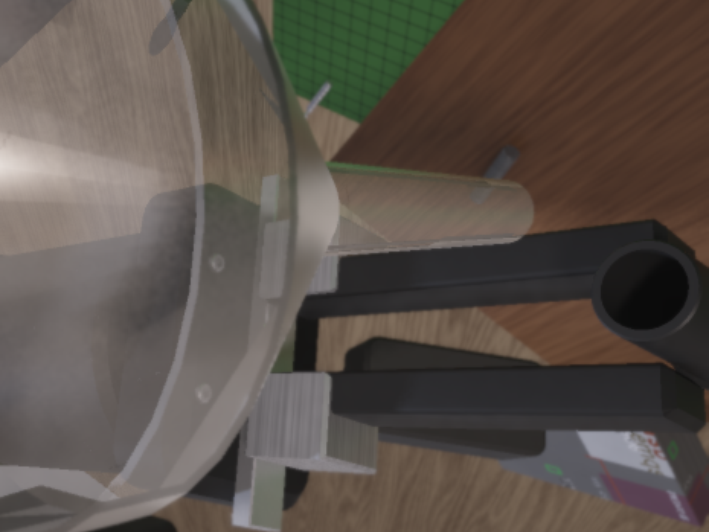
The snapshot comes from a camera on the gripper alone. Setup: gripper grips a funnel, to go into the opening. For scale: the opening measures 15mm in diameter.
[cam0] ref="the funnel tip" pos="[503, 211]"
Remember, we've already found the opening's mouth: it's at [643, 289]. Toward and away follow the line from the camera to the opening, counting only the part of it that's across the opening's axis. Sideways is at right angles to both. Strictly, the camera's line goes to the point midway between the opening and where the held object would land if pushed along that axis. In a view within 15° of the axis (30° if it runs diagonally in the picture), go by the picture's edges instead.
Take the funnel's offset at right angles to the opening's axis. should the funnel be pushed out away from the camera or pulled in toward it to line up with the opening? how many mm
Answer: pulled in toward the camera, 2 mm
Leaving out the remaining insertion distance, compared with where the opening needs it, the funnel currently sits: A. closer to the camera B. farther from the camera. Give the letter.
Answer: B
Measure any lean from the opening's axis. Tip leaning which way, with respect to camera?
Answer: Away from the camera.
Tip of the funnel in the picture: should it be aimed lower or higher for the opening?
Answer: lower
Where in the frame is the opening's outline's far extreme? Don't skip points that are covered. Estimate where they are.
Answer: [608, 268]
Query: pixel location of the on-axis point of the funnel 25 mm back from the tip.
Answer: [409, 210]
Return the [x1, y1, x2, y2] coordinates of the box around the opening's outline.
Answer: [600, 249, 688, 330]
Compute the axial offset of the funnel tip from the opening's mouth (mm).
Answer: 44
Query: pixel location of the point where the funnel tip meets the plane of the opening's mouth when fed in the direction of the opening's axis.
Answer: [630, 287]
